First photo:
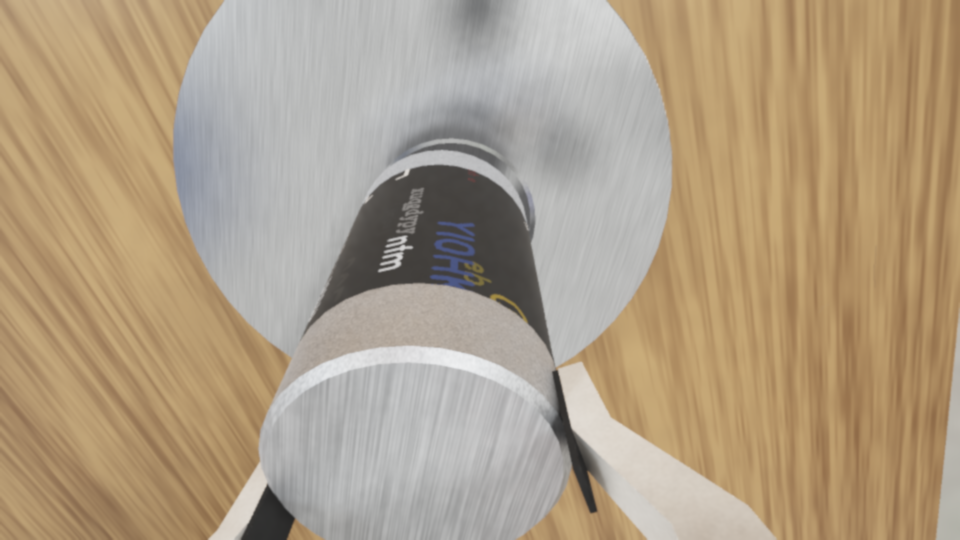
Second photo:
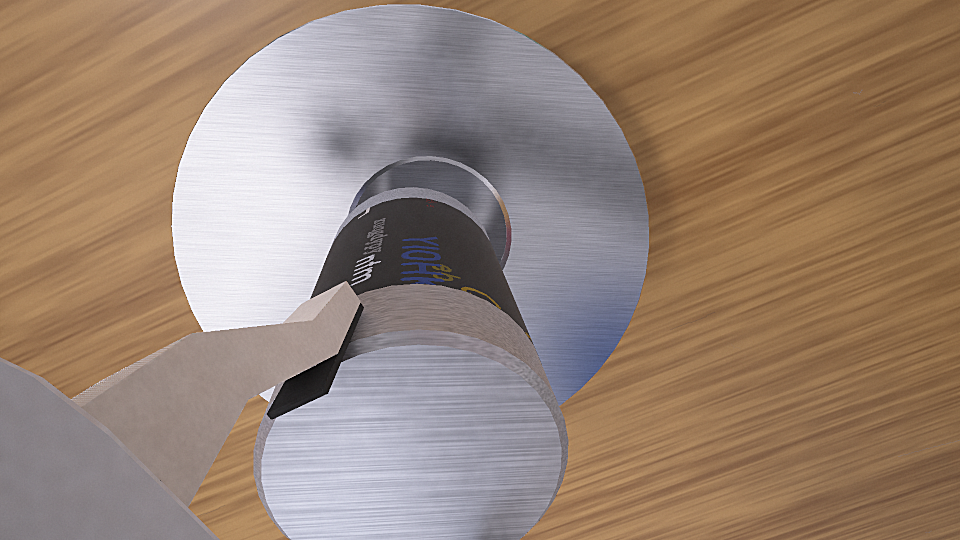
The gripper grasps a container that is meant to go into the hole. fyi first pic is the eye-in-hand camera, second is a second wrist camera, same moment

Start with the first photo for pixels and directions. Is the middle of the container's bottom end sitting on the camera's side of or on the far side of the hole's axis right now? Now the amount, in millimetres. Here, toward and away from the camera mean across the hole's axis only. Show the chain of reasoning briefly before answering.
The first photo: leading end at x=444, y=228, hole at x=452, y=222
The second photo: leading end at x=413, y=264, hole at x=429, y=238
Let g be the gap along the axis, d the offset away from the first photo's camera, and s the offset to the right in the first photo
s ≈ -3.0 mm
In the first photo it looks 2.9 mm out along the axis: 0.35 g + 0.94 d + 0.02 s = 2.9
In the second photo it looks 11.3 mm out along the axis: 0.34 g - 0.13 d - 0.93 s = 11.3
Solving: g = 23.0 mm, d = -5.4 mm
Final answer: 5.4 mm to the camera's side
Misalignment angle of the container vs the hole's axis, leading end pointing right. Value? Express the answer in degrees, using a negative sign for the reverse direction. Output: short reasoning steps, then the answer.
Leading end at x=444, y=228
50 mm back along its center line: x=436, y=300
If it were straight, that would be at x=434, y=288
The difference has a component of 3.2 px right
At about 3.28 px/mm, that's 3.2 / 3.28 = 1.0 mm
Its tail end leans asin(1.0 / 50) = 1° that way, so its leading end points left
Final answer: -1
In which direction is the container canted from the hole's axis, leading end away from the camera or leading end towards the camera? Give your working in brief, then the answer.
Leading end at x=444, y=228
50 mm back along its center line: x=436, y=300
If it were straight, that would be at x=434, y=288
The difference has a component of 11.7 px away from the camera
At about 2.88 px/mm, that's 11.7 / 2.88 = 4.1 mm
Its tail end leans asin(4.1 / 50) = 5° that way, so its leading end points towards the camera
Final answer: Towards
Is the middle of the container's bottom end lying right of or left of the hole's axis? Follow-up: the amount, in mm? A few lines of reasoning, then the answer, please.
Leading end at x=444, y=228, hole at x=452, y=222
Gap along the axis ≈ 22.6 mm
Pushed straight in, it lands at x=447, y=209
Its miss has a component of 7.0 px left
Scale that way ≈ 2.34 px/mm
Offset = 7.0 / 2.34 = 3.0 mm
Final answer: 3.0 mm left
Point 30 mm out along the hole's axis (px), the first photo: x=448, y=250
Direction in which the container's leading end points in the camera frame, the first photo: [-0.01, -0.50, 0.86]
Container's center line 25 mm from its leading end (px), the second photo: x=413, y=290
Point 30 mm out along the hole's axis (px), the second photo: x=425, y=265
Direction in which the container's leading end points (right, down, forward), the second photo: [-0.12, -0.37, 0.92]
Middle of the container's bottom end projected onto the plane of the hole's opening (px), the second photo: x=417, y=244
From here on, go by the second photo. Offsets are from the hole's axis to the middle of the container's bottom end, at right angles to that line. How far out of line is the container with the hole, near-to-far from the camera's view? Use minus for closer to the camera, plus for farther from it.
+3.9 mm
